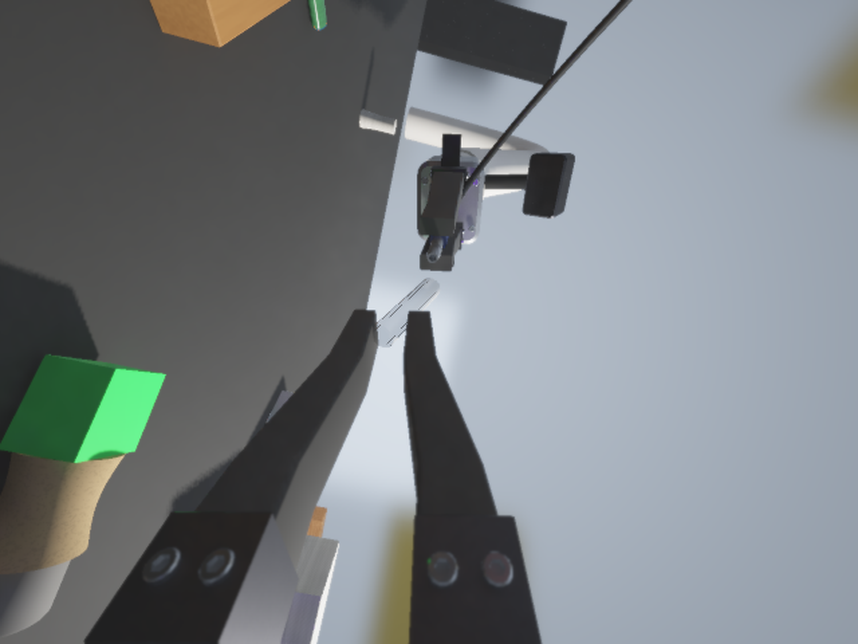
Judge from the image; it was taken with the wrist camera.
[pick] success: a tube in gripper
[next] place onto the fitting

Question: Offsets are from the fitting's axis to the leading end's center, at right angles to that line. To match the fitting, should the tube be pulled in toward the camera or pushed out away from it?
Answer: Pulled in
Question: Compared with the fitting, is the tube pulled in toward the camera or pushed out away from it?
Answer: Pushed out
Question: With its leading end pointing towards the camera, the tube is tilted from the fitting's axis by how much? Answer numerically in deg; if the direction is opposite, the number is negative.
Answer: 5
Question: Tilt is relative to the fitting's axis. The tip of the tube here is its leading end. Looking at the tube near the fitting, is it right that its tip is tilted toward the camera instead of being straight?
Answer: Yes
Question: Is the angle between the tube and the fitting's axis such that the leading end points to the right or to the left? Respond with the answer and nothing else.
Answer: right
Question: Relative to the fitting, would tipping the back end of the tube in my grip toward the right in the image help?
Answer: Yes
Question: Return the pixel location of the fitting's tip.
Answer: [432, 258]
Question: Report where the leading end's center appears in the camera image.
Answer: [430, 287]
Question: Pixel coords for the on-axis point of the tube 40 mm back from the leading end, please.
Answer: [389, 329]
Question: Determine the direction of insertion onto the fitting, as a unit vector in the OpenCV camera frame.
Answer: [0.12, -0.51, 0.85]
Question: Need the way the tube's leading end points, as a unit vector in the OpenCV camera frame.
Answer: [0.40, -0.48, 0.78]
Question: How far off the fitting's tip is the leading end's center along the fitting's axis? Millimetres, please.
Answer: 1.5 mm
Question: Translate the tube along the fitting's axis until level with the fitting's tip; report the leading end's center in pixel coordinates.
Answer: [431, 286]
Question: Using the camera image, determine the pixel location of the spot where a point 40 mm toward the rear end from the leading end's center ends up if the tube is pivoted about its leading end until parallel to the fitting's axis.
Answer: [418, 332]
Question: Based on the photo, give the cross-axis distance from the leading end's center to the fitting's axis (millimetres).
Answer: 14.0 mm
